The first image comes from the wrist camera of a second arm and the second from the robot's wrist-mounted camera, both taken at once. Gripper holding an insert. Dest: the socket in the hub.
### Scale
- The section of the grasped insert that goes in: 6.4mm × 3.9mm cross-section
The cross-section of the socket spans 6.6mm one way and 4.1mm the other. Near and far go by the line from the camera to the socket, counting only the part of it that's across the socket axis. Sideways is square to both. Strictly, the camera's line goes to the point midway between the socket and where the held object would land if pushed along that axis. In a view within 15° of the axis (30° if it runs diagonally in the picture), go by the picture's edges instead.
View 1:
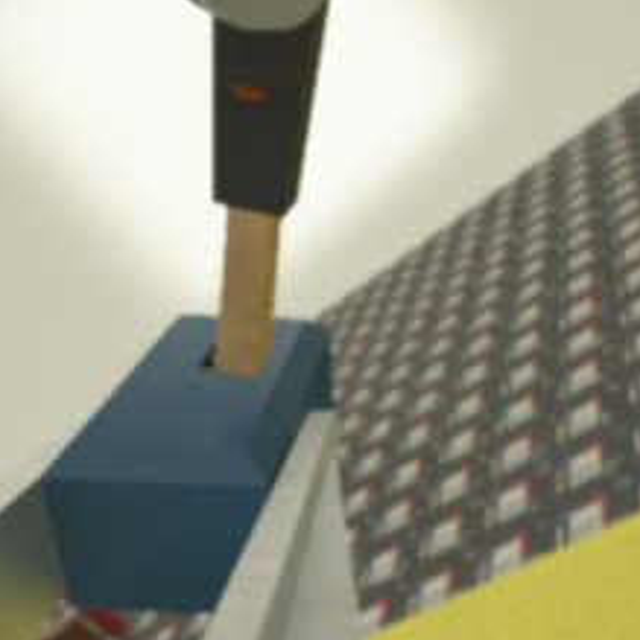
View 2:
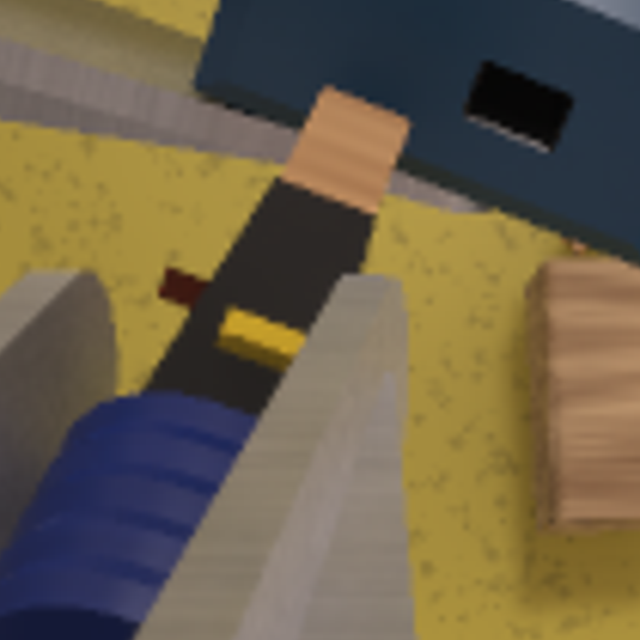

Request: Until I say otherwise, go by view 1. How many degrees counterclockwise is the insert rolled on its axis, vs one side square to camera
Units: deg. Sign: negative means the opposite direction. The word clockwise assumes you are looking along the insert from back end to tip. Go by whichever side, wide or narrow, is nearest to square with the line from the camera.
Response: -12
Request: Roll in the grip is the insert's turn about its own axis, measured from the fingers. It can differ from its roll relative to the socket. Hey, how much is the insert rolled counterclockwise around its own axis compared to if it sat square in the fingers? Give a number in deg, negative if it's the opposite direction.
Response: -22
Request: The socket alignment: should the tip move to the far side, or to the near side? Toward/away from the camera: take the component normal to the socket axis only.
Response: Far side
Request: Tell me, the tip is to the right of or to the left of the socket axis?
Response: Right
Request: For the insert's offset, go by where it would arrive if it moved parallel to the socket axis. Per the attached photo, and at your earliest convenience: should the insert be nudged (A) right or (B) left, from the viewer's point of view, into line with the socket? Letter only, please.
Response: B
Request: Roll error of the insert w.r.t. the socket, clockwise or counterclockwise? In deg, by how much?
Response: 0°
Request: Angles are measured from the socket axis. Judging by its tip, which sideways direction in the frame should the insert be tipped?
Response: Right
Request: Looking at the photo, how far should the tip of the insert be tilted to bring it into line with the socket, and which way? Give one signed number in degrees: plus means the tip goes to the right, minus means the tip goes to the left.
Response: 10°
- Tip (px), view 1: (242, 362)
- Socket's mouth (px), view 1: (226, 355)
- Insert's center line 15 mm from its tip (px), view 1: (256, 208)
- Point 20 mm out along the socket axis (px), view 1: (205, 166)
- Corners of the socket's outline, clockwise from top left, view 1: (216, 343), (252, 344), (238, 368), (199, 367)
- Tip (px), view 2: (360, 124)
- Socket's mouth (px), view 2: (518, 106)
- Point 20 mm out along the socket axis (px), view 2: (490, 202)
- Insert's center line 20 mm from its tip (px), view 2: (295, 274)
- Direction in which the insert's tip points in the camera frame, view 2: [0.03, -0.58, 0.82]
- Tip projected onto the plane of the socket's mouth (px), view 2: (369, 109)
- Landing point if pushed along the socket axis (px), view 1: (246, 396)
